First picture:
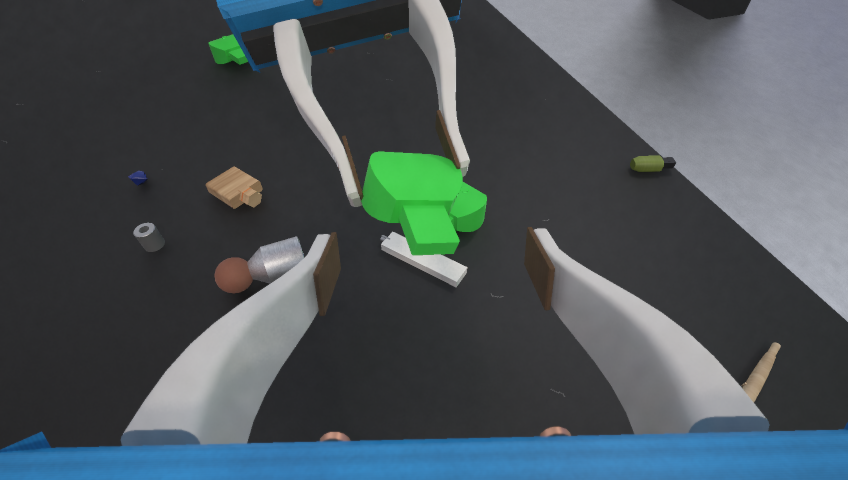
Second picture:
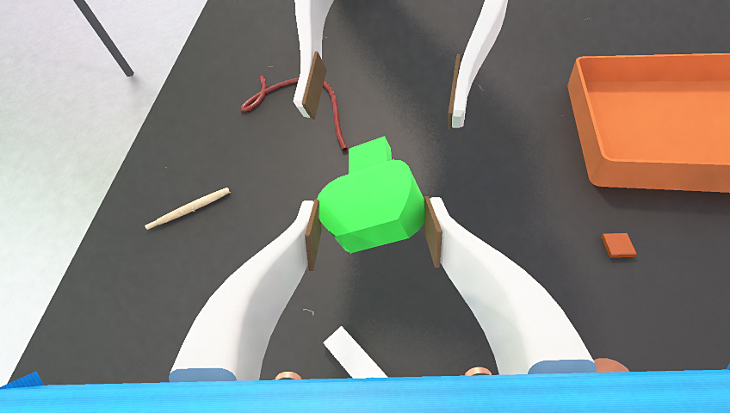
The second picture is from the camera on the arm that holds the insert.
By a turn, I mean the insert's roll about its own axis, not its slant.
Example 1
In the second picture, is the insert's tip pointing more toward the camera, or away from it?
Away
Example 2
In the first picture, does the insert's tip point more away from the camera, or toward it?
Toward
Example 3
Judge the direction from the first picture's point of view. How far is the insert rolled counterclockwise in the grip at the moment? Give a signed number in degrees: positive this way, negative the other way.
-22
